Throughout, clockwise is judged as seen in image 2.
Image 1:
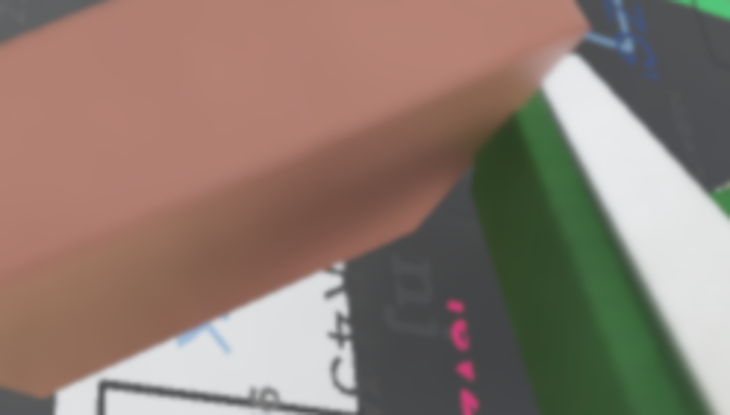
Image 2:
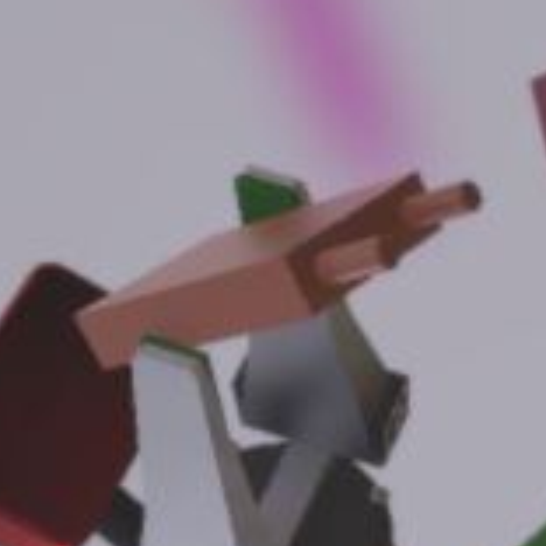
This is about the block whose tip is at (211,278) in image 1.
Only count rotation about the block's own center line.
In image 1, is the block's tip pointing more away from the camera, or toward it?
Away
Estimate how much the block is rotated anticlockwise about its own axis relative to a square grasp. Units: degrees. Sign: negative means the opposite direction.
-23
